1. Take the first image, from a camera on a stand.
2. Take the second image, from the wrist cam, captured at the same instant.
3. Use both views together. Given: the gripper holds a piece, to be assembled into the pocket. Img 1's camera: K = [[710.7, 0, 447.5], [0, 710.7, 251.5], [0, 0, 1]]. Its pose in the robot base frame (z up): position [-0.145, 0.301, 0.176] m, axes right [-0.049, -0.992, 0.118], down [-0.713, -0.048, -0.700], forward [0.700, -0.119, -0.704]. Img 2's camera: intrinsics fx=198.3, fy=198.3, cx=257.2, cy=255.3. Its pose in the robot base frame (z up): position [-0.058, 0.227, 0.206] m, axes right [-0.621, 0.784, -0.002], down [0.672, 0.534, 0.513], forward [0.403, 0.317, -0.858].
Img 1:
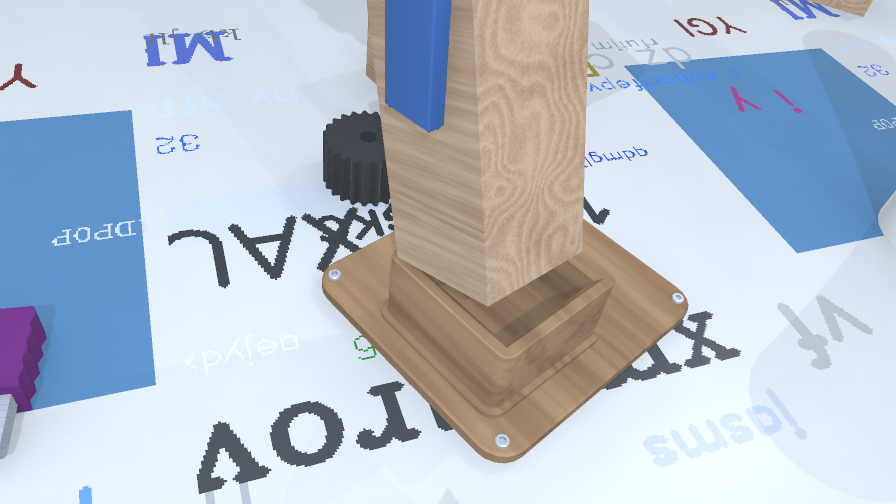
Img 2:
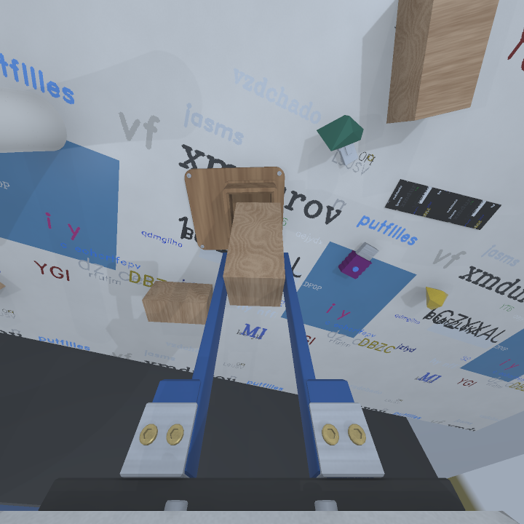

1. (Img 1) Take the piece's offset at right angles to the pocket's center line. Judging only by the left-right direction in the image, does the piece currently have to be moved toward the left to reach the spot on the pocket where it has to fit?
No

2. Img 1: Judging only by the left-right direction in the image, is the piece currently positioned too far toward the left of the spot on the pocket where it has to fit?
Yes

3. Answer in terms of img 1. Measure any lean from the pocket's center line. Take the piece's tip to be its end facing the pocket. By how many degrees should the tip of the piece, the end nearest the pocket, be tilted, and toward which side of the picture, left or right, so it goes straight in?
14° to the left

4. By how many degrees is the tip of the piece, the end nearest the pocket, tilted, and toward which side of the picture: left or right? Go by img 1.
14° to the right

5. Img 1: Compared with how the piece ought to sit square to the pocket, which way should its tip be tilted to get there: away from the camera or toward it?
Away from the camera

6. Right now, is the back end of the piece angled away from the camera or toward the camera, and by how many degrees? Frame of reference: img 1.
Away from the camera, 13 degrees

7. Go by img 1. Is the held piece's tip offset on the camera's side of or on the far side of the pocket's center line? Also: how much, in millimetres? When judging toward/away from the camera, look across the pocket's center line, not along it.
4.7 mm to the camera's side

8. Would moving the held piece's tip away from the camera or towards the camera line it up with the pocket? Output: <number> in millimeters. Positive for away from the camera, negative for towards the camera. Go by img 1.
+4.7
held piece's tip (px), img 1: (488, 254)
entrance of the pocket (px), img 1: (505, 266)
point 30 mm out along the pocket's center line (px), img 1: (525, 186)
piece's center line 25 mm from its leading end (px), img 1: (484, 171)
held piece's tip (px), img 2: (258, 219)
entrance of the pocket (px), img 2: (250, 215)
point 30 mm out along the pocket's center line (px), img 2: (249, 228)
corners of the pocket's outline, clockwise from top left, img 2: (228, 195), (271, 193), (271, 233), (232, 234)
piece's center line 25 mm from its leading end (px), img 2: (257, 239)
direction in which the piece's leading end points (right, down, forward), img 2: [0.04, -0.76, 0.65]
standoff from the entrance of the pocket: 7.6 mm
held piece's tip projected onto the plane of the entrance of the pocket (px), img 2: (258, 216)
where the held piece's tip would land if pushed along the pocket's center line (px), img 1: (484, 273)

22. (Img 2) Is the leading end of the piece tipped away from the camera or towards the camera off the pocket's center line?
towards

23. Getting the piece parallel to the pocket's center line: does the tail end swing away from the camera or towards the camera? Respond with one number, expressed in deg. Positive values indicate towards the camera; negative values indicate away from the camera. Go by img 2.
+19
